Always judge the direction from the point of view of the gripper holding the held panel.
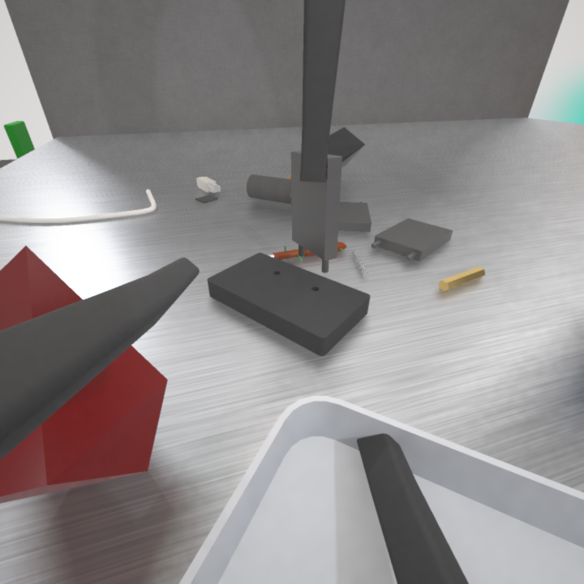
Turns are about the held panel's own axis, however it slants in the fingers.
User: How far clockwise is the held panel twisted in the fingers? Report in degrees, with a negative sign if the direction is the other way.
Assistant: -32
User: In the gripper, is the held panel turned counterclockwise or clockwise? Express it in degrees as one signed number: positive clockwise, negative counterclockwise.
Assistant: -32
